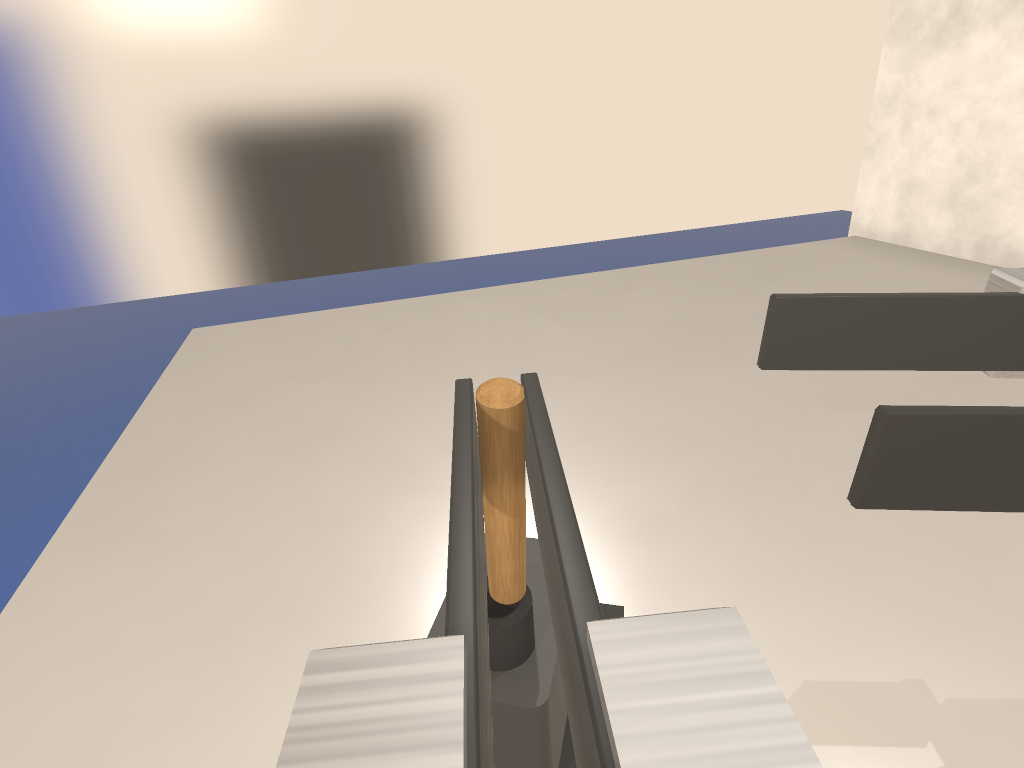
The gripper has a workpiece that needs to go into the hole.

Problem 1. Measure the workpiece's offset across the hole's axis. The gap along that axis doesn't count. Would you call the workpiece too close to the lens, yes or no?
No
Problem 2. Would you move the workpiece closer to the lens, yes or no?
Yes
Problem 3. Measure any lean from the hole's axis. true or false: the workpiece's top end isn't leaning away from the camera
true
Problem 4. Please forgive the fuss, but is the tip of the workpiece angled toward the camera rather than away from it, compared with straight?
No
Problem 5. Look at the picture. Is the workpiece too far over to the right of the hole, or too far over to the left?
right
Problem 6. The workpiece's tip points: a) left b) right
a
